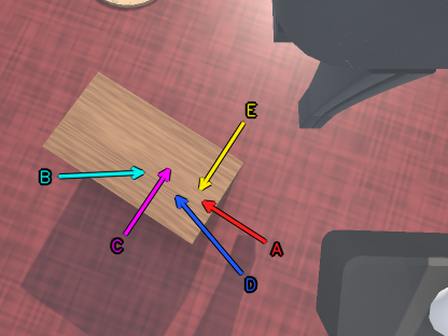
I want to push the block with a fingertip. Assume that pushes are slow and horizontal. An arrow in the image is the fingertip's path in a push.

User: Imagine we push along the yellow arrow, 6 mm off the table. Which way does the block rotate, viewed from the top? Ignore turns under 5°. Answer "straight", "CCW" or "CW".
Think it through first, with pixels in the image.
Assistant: The push goes from [243, 123] to [201, 188].
In the image, it goes mostly down.
The center of mass is at [153, 166]. Projected to the push's height, it's at [159, 174].
The push's line passes right of the center of mass.
Pushing down, right of the center of mass, turns it clockwise.
Answer: CW
